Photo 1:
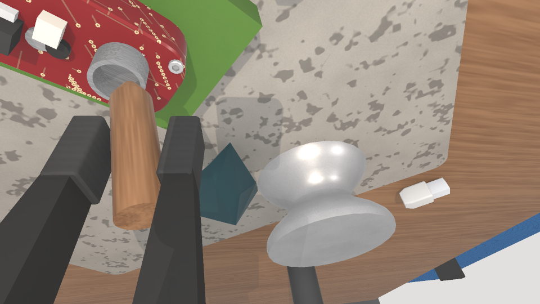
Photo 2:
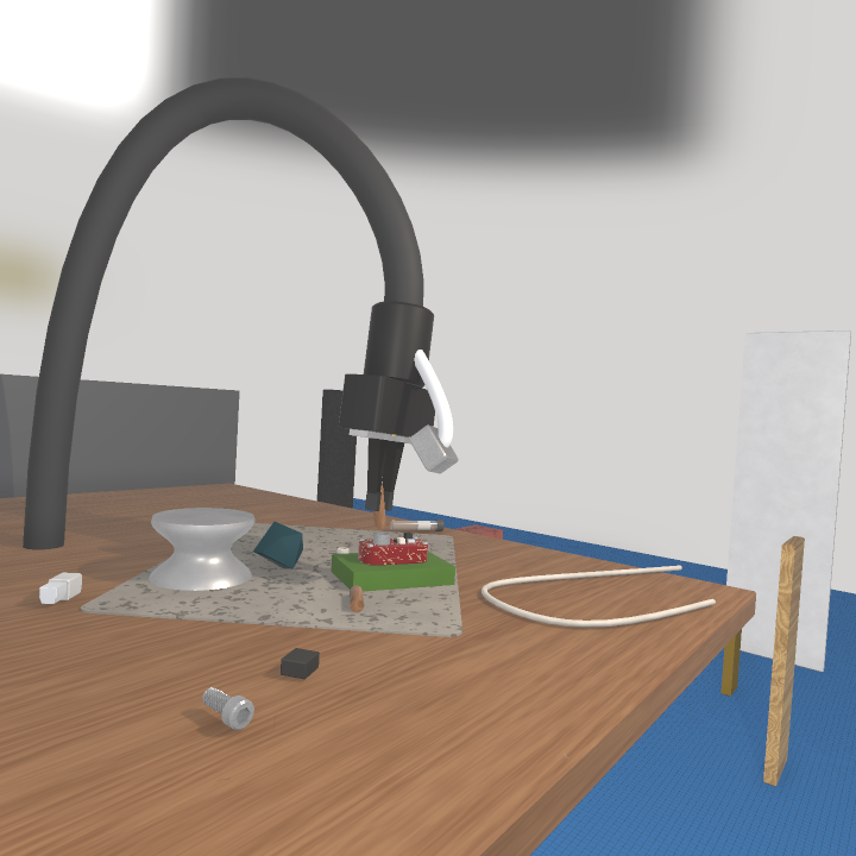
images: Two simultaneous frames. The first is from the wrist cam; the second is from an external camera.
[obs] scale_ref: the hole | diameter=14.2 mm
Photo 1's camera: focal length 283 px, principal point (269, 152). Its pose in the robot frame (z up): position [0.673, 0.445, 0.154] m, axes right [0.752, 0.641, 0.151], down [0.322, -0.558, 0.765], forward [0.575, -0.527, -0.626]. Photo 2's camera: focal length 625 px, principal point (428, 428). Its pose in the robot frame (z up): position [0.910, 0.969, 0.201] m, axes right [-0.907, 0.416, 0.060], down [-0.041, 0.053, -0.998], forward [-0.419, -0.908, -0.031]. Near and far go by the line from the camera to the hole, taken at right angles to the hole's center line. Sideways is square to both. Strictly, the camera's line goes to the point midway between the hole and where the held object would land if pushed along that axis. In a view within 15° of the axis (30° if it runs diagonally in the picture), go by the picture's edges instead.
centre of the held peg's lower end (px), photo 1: (130, 86)
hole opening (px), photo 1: (117, 83)
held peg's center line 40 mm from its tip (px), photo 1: (140, 191)
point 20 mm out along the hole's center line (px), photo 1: (104, 126)
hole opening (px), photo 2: (381, 533)
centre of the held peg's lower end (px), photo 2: (380, 530)
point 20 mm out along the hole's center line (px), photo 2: (383, 513)
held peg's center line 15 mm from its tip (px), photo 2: (379, 515)
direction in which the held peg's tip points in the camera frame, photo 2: [0.07, 0.98, 0.18]
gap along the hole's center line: 4.2 mm
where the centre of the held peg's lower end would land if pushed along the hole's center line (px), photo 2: (380, 534)
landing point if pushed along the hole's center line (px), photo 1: (132, 78)
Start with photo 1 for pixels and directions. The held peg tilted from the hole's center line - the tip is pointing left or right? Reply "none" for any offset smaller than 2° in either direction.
left
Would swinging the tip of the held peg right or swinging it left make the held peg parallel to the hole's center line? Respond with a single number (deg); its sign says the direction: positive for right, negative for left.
10.8
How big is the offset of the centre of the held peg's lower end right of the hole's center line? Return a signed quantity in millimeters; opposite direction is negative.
3.8
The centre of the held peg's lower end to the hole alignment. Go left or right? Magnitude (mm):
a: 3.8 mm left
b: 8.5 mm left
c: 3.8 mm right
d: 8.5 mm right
a
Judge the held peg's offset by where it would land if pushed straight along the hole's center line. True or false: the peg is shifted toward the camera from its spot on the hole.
True
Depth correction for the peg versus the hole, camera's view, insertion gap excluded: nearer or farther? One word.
farther
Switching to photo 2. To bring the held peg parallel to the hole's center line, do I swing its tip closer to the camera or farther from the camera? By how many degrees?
closer, 8.3°
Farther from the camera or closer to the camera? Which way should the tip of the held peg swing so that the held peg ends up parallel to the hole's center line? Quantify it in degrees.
closer, 8.3°
